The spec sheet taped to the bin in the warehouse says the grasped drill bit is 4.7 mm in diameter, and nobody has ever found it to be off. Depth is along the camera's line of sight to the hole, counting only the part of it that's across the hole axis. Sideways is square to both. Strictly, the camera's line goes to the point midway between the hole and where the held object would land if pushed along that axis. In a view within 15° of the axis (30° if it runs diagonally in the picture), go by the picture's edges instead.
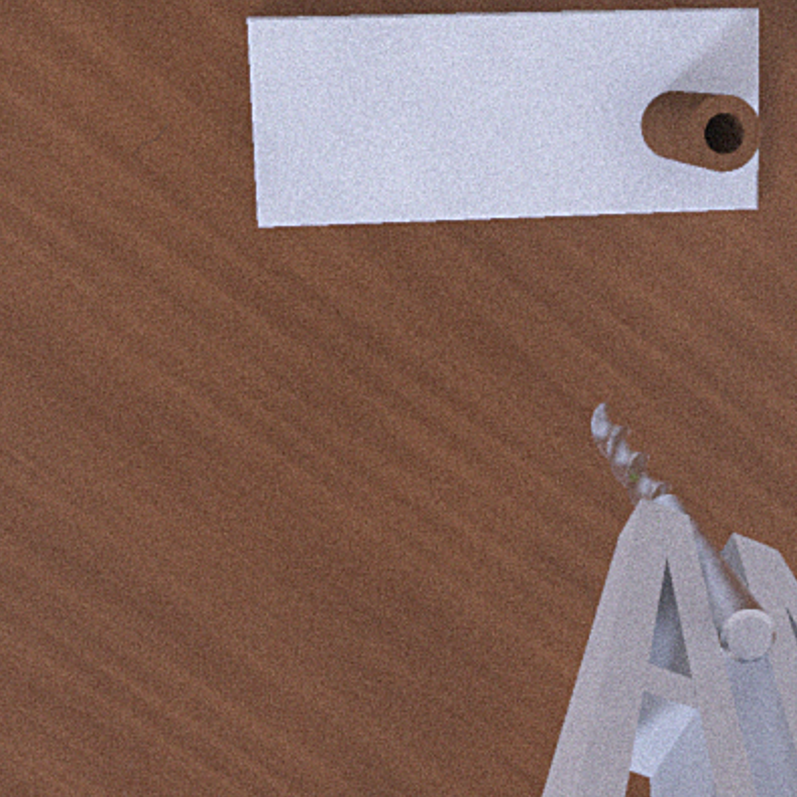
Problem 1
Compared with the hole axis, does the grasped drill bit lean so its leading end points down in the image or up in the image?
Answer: Up
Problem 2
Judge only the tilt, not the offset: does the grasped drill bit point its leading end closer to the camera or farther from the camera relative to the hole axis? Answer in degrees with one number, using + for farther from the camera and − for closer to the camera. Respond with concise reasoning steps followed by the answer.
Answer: If it were straight, the grasped drill bit would be seen about 18° from end-on
It's seen about 18° from end-on
Its tail end leans 18 - 18 = 0°
So: 0
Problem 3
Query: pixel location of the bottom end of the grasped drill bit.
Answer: (601, 419)
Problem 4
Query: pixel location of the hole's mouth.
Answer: (724, 133)
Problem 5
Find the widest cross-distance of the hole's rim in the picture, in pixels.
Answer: 42 px
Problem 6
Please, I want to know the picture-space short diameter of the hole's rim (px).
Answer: 40 px
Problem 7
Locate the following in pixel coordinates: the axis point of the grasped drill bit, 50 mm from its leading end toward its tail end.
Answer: (689, 549)
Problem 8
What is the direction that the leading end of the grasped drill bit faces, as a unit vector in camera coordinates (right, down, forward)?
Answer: [-0.11, -0.19, 0.98]
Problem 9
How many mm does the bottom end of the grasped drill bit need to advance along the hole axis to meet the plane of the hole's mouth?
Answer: 8.7 mm
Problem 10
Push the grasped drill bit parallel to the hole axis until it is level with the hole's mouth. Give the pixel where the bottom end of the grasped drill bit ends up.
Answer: (587, 404)
